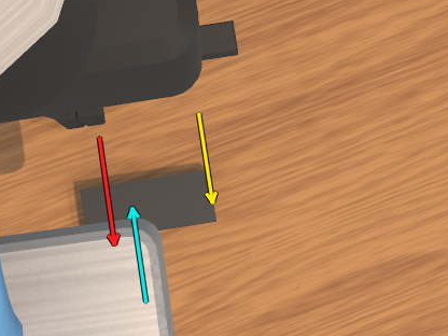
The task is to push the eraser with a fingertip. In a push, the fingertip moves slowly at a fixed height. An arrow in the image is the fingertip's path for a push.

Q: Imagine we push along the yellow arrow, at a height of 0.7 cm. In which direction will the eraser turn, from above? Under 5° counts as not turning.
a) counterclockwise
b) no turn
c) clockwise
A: c
